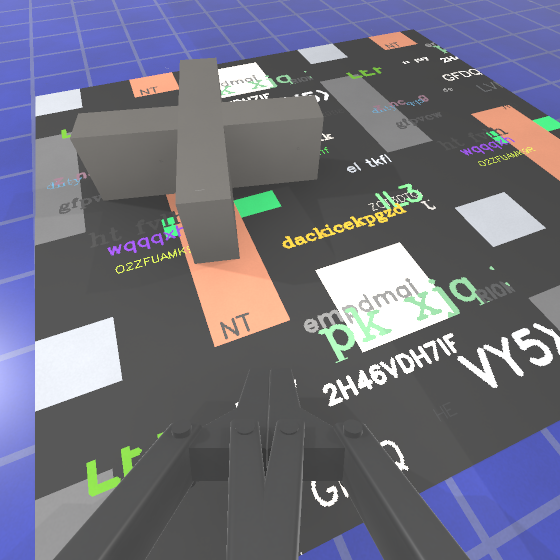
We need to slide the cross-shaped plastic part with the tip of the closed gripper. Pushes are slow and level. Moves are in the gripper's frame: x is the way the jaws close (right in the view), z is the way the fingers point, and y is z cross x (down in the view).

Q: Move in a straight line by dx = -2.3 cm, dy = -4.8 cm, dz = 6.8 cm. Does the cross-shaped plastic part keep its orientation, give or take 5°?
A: Yes.

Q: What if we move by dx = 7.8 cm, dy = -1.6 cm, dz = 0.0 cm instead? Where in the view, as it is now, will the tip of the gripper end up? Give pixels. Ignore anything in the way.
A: (525, 337)
